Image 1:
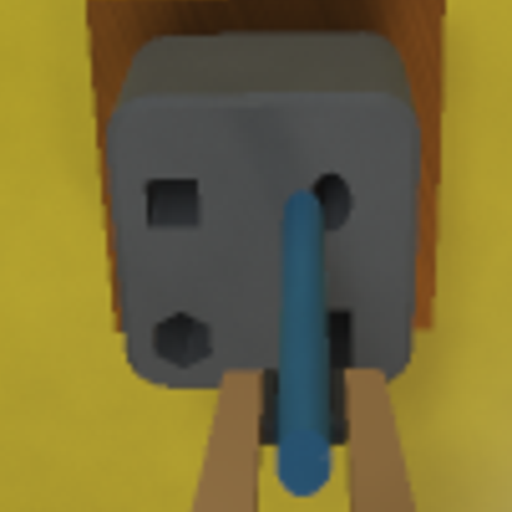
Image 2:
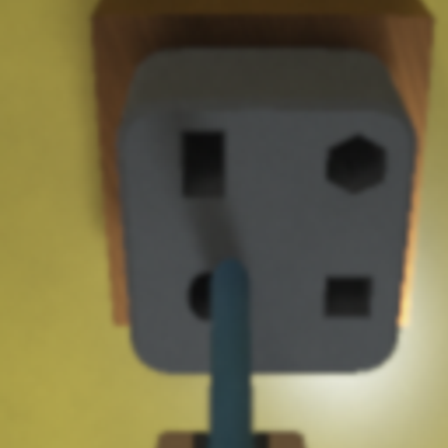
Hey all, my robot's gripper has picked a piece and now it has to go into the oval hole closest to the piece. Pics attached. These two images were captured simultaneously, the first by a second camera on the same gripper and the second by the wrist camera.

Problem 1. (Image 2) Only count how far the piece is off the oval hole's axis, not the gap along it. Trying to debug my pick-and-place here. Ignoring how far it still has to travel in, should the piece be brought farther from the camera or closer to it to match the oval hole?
Farther
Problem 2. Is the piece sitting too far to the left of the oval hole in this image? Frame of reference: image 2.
No
